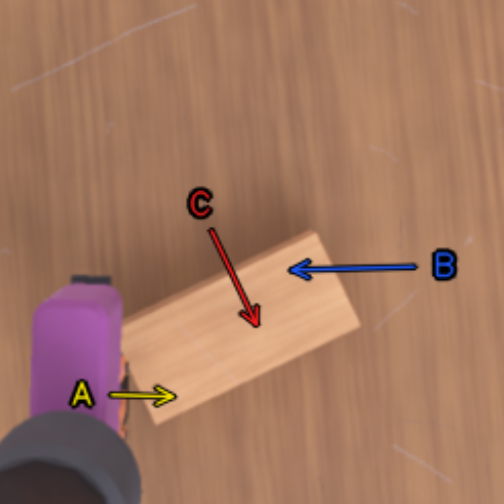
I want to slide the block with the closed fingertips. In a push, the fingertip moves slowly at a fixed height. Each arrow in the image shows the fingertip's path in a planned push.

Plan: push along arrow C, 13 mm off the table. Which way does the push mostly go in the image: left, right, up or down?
down

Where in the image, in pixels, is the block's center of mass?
[236, 323]

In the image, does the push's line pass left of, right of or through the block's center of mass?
Right of it

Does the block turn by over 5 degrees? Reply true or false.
true
